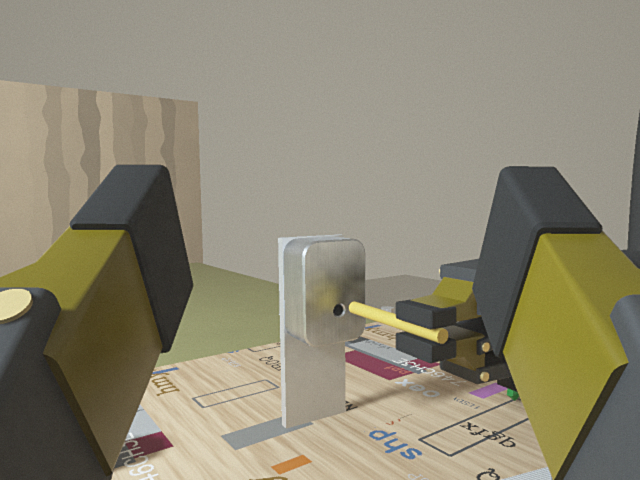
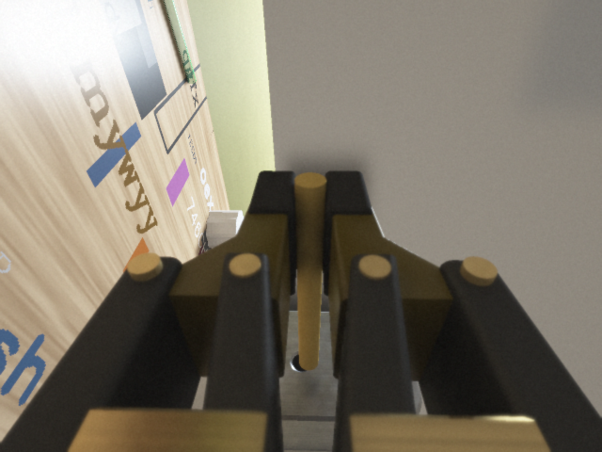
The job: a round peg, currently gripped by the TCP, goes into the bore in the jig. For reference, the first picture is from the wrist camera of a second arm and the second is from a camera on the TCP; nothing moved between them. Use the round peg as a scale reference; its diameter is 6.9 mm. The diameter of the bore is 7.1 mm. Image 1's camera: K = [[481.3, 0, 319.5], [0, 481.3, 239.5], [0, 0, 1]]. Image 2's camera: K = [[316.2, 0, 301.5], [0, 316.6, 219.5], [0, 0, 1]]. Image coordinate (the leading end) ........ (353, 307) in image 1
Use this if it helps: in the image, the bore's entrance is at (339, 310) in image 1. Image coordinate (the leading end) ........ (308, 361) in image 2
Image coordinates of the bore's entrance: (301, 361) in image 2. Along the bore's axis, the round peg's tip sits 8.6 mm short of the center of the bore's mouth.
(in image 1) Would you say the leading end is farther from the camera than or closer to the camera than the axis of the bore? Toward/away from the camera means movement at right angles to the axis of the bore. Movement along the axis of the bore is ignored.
farther
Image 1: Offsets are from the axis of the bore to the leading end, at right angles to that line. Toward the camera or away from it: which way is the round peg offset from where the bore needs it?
Away
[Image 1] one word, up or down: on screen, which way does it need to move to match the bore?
down
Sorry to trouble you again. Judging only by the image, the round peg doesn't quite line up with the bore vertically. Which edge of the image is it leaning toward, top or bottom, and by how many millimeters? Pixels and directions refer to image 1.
Top, 4.4 mm
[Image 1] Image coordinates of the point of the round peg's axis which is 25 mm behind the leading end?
(379, 315)
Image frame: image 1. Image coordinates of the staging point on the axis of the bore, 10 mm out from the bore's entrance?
(348, 313)
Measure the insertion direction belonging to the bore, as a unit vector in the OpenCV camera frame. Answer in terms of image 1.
[-0.50, -0.06, 0.86]
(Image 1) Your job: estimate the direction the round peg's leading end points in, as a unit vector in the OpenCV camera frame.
[-0.50, -0.06, 0.86]
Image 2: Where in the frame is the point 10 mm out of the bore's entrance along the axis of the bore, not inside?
(301, 346)
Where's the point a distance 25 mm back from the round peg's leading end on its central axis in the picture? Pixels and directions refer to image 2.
(309, 316)
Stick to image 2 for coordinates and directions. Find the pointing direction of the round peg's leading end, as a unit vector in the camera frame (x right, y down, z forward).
[0.01, 0.81, 0.59]
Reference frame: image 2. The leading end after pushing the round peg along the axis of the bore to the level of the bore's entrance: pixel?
(308, 373)
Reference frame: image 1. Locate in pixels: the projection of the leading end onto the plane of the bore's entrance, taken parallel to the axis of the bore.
(345, 304)
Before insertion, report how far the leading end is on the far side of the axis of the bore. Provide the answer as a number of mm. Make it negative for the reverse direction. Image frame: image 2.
-4.9
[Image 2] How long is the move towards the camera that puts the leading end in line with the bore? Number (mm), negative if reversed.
-4.9
